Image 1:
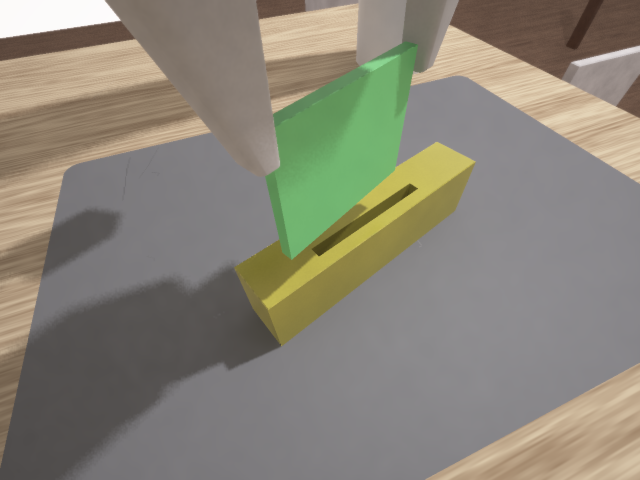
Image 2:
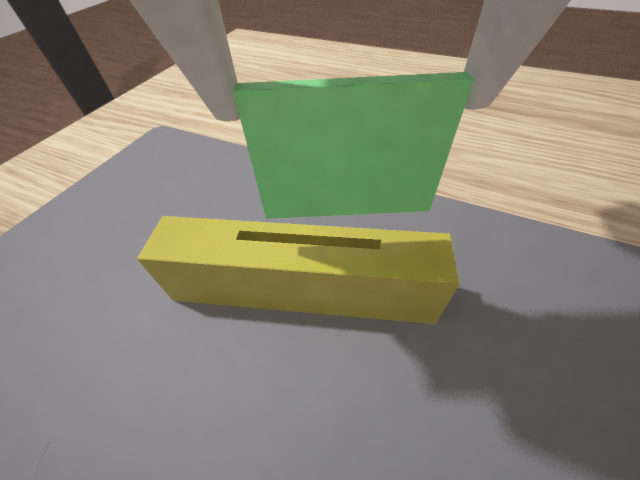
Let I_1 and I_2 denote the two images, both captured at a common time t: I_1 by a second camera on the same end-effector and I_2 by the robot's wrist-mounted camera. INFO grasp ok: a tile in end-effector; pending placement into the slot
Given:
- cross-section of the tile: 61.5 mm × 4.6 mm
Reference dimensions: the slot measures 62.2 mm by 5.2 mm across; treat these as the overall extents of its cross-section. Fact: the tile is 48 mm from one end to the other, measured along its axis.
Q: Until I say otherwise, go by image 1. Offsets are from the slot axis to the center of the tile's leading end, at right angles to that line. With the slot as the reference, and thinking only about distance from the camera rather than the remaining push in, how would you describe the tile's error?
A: Closer to the camera than the target

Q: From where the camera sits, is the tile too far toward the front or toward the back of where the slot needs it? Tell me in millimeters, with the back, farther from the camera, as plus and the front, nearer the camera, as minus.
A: -12.8 mm

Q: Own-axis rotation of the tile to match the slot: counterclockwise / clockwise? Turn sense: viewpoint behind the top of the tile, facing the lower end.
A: clockwise

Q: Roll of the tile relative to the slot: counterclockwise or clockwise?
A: counterclockwise
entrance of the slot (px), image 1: (368, 216)
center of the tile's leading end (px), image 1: (344, 207)
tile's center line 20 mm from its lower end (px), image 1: (346, 164)
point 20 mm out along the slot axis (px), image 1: (372, 181)
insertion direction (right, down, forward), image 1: [0.03, 0.62, 0.78]
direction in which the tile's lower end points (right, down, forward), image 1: [0.03, 0.62, 0.78]
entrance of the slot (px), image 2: (307, 239)
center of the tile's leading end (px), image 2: (347, 211)
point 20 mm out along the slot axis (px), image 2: (303, 206)
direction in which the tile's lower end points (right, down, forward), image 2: [0.03, 0.62, 0.78]
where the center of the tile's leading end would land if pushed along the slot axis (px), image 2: (346, 239)
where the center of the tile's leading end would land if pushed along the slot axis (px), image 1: (343, 236)

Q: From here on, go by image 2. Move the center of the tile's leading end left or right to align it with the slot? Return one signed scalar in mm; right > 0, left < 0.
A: -16.3

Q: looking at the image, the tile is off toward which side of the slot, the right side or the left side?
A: the right side

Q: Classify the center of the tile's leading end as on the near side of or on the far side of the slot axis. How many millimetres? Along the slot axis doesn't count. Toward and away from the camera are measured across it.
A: 0.9 mm to the near side

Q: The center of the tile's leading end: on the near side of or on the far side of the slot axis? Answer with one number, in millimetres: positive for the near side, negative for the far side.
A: +0.9
